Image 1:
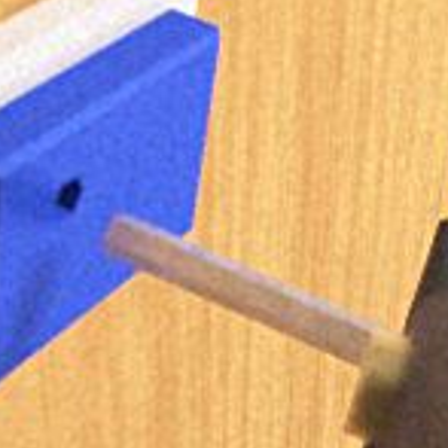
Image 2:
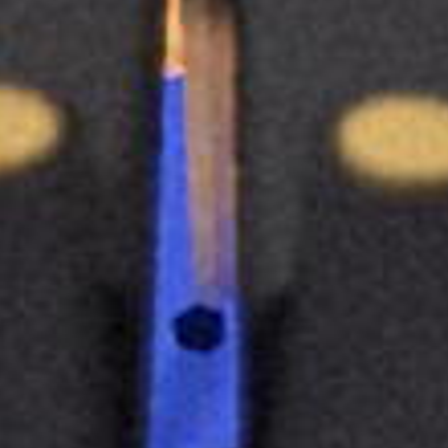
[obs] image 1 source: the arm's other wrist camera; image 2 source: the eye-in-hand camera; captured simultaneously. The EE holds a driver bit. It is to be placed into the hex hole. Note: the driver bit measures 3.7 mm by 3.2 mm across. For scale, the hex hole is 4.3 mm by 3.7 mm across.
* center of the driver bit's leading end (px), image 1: (112, 232)
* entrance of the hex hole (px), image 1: (68, 199)
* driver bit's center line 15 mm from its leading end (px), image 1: (270, 302)
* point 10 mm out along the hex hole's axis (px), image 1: (172, 246)
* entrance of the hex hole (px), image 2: (200, 328)
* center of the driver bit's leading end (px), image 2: (218, 285)
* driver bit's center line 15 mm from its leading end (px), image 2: (212, 144)
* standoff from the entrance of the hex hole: 4.4 mm
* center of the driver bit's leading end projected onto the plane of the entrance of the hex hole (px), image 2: (218, 325)
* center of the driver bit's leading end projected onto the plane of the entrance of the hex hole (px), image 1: (66, 212)

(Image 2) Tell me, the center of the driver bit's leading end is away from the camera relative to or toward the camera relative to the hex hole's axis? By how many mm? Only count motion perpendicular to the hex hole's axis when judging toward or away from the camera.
0.3 mm away

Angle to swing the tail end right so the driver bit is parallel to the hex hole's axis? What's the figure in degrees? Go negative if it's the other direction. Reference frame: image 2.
1.4

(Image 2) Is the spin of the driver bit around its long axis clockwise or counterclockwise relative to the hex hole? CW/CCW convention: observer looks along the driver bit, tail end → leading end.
clockwise

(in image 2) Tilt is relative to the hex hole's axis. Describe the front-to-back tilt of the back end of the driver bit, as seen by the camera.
Leaning toward the camera

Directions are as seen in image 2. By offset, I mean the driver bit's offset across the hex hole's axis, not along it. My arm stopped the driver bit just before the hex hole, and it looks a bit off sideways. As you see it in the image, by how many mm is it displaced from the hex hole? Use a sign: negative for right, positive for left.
-1.2 mm

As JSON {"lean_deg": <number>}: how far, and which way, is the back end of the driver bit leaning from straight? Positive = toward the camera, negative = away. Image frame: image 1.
{"lean_deg": 2.1}
